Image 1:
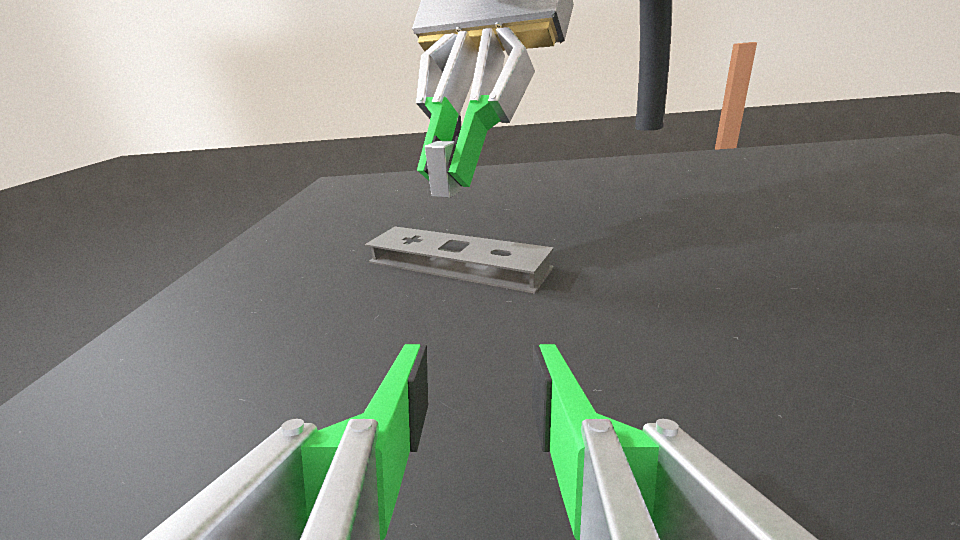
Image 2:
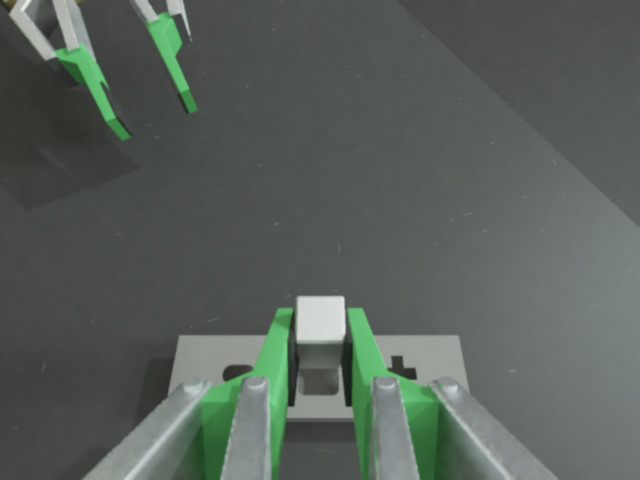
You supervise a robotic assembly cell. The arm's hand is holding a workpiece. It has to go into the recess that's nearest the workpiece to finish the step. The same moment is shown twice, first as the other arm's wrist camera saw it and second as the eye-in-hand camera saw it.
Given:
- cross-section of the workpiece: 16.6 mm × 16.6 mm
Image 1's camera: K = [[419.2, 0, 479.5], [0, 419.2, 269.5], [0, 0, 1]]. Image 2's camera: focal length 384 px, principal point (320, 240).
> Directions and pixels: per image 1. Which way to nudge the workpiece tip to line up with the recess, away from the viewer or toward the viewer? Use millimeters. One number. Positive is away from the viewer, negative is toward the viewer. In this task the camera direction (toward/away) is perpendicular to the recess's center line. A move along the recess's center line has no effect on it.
0.4

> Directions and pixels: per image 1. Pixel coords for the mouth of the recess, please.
(454, 245)

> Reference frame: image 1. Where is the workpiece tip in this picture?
(446, 194)

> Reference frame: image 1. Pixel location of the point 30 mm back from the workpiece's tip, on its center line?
(441, 153)

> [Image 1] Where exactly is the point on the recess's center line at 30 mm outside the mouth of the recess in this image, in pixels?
(449, 210)

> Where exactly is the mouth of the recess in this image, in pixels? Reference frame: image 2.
(318, 373)

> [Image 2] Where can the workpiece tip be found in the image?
(320, 348)

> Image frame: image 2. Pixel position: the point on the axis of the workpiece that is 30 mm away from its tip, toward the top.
(319, 324)

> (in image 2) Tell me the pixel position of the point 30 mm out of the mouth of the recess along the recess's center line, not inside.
(318, 358)

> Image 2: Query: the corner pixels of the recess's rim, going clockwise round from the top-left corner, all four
(298, 353), (338, 353), (339, 395), (297, 395)

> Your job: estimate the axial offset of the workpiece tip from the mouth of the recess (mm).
42.7 mm

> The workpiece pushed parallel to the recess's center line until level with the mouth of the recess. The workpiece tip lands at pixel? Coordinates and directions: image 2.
(320, 371)

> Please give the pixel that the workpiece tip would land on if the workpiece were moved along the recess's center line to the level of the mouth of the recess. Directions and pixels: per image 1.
(452, 246)

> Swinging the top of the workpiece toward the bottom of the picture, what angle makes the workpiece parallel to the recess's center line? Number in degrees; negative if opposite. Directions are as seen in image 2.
0
